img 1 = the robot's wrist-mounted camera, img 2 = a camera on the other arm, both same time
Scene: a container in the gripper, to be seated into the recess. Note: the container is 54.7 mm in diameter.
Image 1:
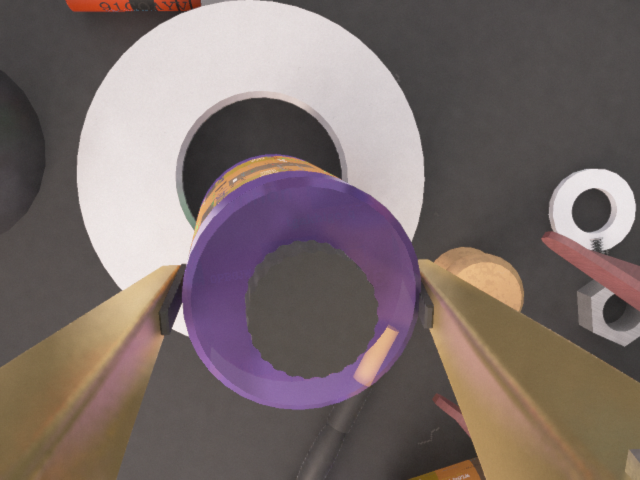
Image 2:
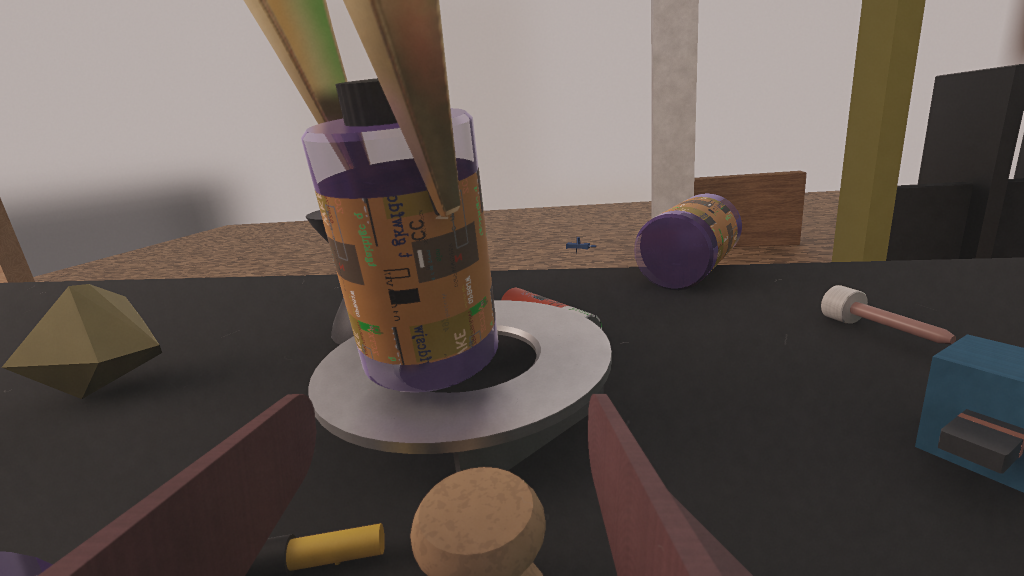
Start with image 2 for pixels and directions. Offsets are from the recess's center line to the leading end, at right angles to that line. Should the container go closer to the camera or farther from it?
Farther

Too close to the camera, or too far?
Too close.

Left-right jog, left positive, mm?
-14.7 mm

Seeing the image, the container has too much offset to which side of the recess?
The left

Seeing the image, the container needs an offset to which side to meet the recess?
The right

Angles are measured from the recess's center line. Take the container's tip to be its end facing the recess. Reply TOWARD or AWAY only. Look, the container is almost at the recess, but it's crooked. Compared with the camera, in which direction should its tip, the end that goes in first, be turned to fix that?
TOWARD

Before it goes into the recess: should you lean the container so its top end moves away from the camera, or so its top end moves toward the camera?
away
